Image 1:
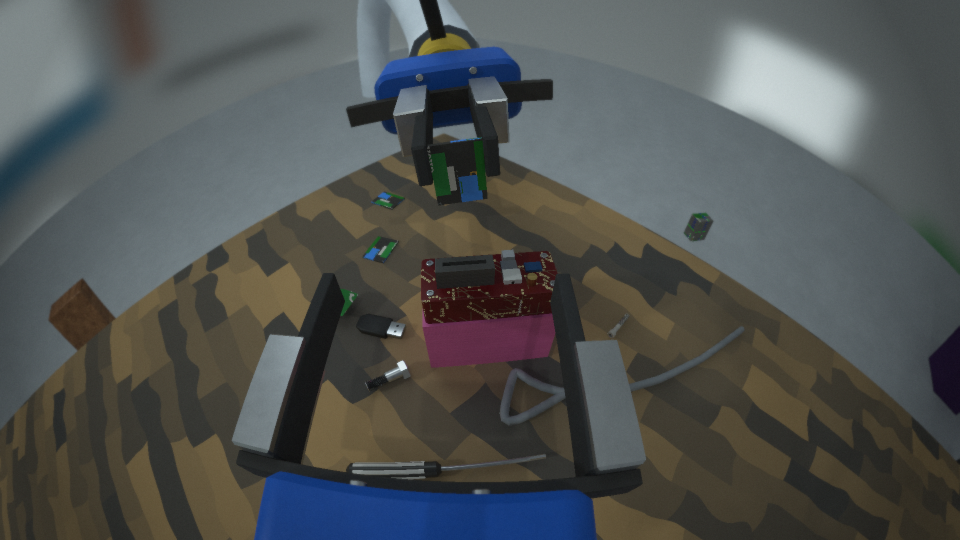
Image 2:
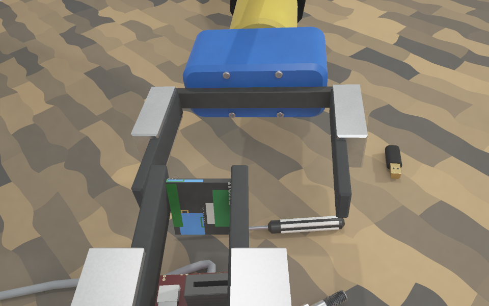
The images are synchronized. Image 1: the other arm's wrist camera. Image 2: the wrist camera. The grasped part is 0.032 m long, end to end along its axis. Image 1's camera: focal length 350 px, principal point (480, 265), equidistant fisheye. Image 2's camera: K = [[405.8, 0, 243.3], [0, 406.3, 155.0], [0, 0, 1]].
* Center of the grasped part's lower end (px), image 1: (462, 201)
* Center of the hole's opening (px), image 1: (464, 262)
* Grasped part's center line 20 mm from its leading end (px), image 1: (457, 165)
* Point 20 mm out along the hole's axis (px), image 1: (463, 235)
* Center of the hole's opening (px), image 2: (218, 283)
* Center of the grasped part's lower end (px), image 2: (204, 232)
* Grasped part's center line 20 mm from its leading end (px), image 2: (200, 201)
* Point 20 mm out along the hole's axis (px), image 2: (212, 261)
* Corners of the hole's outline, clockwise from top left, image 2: (193, 281), (243, 279), (243, 284), (192, 287)
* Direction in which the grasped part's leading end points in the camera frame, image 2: [0.00, 0.73, 0.68]
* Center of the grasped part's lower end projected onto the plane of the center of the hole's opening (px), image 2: (218, 283)
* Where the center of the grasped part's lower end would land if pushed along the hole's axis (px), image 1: (464, 262)
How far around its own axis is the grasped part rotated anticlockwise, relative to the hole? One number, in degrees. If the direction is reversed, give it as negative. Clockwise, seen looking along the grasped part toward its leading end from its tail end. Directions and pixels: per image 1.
0
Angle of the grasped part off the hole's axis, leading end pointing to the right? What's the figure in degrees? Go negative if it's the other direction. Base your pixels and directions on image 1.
5
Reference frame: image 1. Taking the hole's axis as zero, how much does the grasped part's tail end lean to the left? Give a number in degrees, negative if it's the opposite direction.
5
